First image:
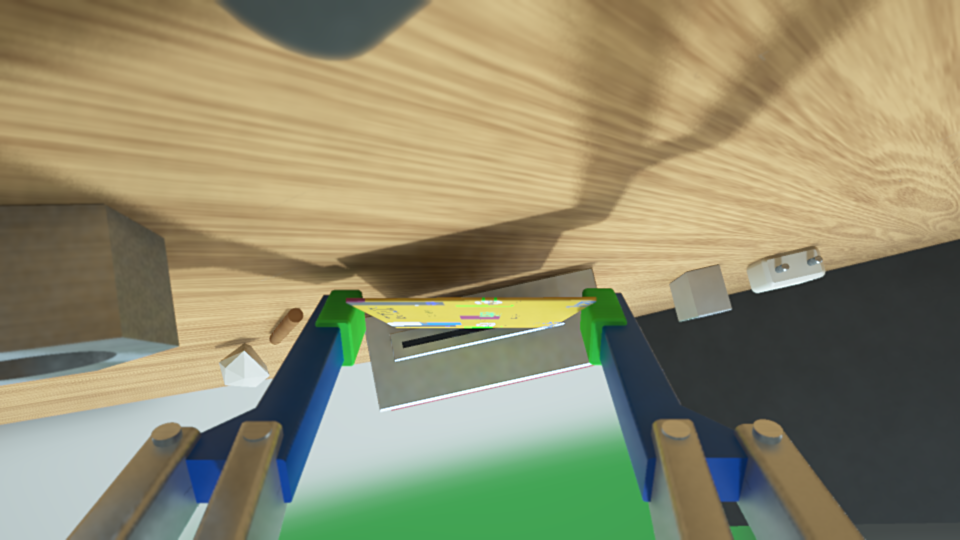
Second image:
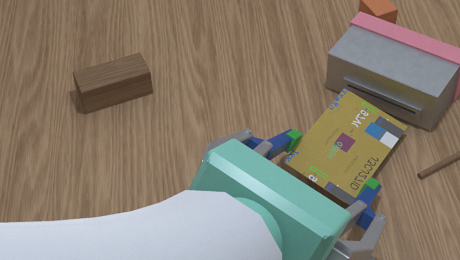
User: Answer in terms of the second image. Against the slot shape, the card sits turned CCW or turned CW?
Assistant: CW

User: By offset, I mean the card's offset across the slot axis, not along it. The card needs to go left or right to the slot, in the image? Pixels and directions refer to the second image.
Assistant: Left

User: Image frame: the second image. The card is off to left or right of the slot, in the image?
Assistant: Right

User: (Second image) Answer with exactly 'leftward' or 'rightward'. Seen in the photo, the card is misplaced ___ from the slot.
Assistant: rightward
